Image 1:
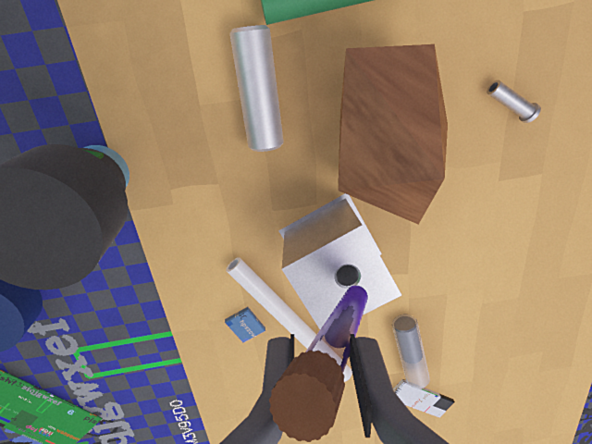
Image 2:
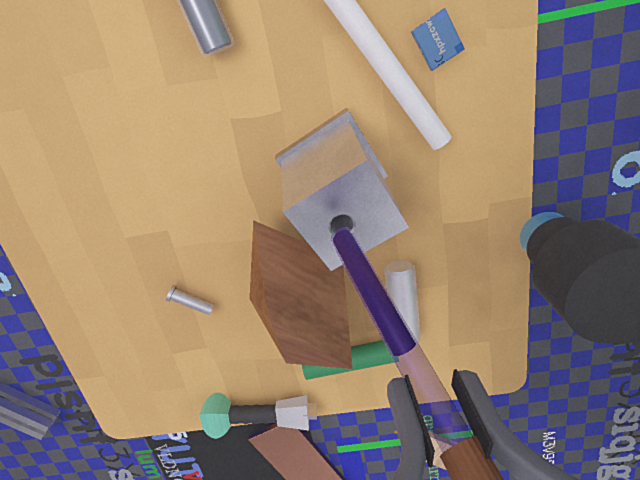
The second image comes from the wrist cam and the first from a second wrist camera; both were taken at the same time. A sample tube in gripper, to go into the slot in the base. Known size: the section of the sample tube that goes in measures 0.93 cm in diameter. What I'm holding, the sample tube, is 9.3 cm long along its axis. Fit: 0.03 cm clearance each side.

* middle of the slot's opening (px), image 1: x=347, y=276
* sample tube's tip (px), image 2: x=340, y=235
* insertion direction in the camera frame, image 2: [-0.09, -0.55, 0.83]
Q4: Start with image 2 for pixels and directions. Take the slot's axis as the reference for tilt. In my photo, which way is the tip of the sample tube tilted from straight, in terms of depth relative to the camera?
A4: Toward the camera
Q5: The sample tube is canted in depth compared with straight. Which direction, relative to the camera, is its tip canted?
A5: Toward the camera
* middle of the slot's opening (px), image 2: x=342, y=226
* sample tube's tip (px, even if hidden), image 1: x=356, y=296
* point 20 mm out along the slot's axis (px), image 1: x=354, y=298
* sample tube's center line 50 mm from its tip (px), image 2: x=402, y=345
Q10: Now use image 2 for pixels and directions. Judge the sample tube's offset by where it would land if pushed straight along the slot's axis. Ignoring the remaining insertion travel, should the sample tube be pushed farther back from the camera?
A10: Yes.
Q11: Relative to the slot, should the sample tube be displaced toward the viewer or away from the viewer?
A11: Away from the viewer
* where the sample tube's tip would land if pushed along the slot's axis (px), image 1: x=352, y=283
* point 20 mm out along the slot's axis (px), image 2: x=349, y=253
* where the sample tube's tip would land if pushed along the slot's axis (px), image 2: x=337, y=219
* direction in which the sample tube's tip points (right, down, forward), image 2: [-0.36, -0.70, 0.62]
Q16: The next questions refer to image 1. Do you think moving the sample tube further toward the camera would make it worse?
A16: No
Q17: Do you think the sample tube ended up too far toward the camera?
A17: No
